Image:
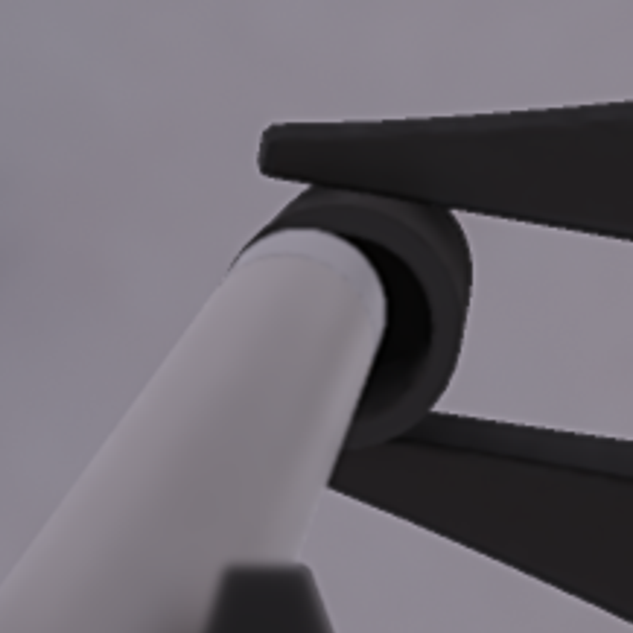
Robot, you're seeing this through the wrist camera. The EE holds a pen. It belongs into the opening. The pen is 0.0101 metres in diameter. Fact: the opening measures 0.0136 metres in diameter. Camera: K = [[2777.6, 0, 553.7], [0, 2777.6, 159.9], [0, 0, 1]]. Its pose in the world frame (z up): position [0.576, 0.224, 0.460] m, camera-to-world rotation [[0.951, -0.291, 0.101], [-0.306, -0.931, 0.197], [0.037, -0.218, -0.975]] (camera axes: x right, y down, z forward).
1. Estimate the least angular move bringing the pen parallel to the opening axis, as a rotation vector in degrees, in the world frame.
[-4, 2, 0]
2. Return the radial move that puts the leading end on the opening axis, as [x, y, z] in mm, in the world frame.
[-1.2, -4.5, -1.4]
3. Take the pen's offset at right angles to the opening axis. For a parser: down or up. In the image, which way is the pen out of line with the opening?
up
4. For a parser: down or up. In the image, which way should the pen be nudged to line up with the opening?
down
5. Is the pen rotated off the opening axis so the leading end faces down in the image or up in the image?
up
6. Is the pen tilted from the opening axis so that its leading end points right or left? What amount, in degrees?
right, 1 degree
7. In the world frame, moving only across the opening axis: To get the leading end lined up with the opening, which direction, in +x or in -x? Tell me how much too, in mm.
-x, 1 mm
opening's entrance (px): (338, 327)
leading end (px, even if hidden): (303, 307)
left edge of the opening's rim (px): (244, 328)
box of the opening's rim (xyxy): [244, 234, 432, 421]
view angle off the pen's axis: 12 degrees
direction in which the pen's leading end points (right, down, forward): [0.01, -0.14, 0.99]
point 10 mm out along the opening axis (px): (328, 346)
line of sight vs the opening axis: 8 degrees
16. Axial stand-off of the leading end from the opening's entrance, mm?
Can't tell exactly when looking along the axis: roughly 10 to 31 mm. A side view would help.
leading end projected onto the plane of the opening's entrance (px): (335, 261)
